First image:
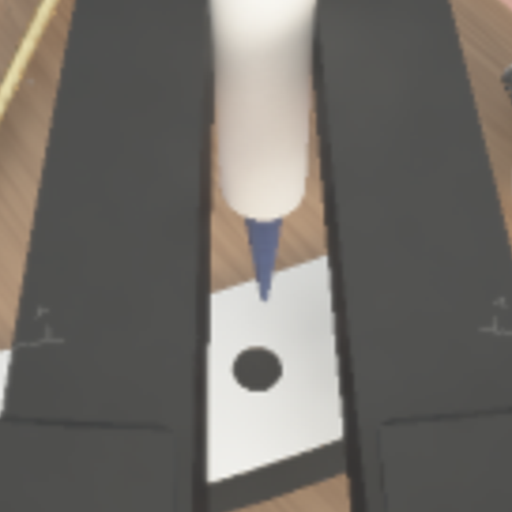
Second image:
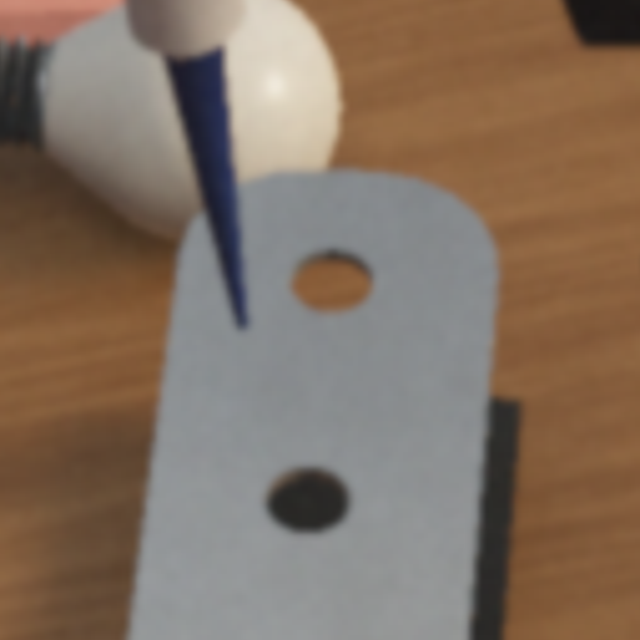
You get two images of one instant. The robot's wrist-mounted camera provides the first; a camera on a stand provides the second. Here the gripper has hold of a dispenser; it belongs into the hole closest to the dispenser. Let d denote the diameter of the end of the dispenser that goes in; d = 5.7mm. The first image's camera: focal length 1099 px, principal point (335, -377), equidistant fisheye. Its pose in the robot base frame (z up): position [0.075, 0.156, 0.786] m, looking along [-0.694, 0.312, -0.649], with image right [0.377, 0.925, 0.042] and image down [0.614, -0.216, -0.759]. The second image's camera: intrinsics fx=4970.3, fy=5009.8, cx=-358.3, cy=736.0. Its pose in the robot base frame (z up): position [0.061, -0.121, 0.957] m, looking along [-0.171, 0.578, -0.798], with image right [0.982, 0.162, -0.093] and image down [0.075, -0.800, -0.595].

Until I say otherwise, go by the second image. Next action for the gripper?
Tilt the dispenser's tail end 7 degrees right and 4 degrees toward the camera, pivoting on its lower end. Move the dispenser 6.0 mm right and 4.3 mm toward the camera. Then guide it straight in.

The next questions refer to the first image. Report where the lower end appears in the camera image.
(264, 298)

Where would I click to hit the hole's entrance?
(257, 368)

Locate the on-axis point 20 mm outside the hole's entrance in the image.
(254, 343)

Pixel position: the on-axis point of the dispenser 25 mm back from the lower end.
(263, 223)

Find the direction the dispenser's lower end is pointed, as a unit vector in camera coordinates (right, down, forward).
[-0.05, 0.85, 0.53]

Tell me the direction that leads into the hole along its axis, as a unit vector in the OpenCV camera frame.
[-0.04, 0.76, 0.65]

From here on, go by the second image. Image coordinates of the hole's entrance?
(307, 500)

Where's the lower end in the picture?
(242, 325)

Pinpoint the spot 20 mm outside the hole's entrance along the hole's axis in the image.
(311, 353)

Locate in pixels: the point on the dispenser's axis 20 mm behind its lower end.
(212, 156)

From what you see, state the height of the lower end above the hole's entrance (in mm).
18.7 mm

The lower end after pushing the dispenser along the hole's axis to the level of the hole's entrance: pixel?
(241, 462)

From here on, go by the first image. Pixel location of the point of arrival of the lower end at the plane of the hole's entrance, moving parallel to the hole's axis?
(266, 326)

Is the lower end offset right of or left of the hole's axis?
Right

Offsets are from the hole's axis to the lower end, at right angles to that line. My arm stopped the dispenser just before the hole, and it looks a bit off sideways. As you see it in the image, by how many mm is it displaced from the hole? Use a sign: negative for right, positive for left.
-1.2 mm

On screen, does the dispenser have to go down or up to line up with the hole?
Down

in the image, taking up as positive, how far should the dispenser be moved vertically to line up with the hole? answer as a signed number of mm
-7.3 mm
